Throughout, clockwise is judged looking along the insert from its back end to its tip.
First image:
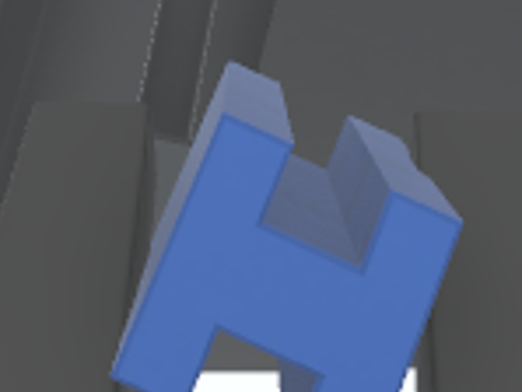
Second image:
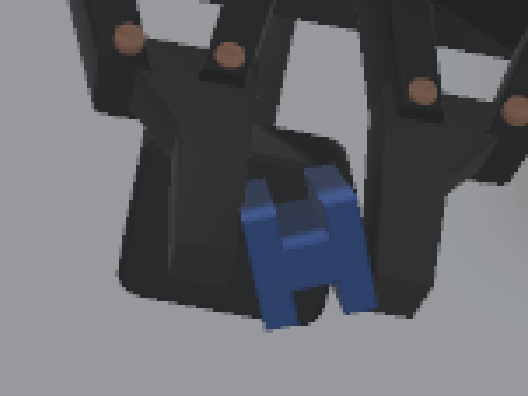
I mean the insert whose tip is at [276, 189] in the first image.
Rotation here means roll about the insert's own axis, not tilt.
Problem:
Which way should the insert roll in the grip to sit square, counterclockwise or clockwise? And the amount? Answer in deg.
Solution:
22.2° counterclockwise
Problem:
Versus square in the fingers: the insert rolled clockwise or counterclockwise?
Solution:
clockwise
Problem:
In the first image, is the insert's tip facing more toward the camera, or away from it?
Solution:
away
